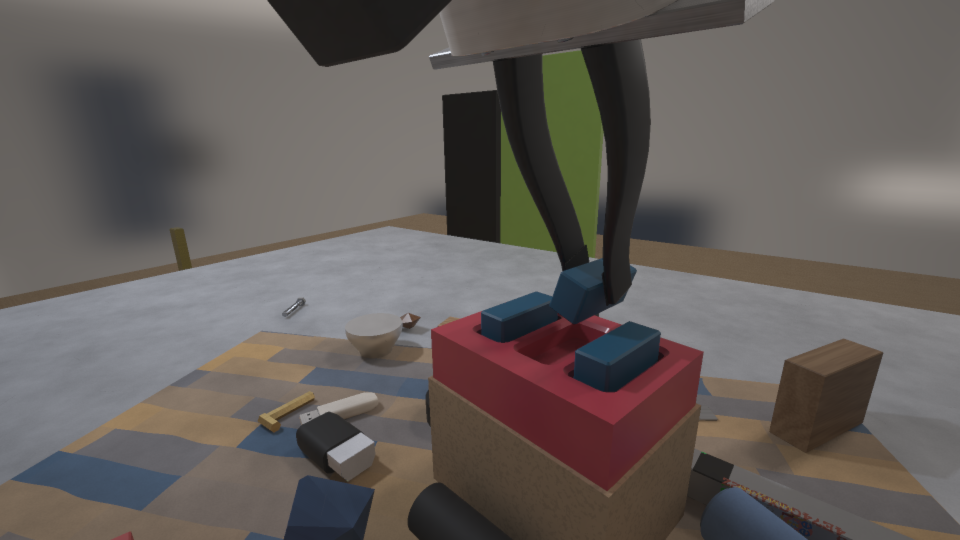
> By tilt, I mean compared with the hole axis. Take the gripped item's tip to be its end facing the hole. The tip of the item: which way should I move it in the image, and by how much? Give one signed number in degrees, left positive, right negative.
-15°
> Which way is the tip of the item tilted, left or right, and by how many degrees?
Left, 15 degrees
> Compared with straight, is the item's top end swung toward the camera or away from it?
The top end is swung toward the camera.
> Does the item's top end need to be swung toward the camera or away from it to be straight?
The top end needs to be swung away from the camera.
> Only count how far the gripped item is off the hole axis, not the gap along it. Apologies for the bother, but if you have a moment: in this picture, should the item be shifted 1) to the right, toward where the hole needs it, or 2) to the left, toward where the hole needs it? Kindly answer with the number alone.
2
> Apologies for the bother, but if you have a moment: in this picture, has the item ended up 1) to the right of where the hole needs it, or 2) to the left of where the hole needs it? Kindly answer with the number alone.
1
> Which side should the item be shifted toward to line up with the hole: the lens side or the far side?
the lens side
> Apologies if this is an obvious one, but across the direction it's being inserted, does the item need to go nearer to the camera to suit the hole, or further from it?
nearer
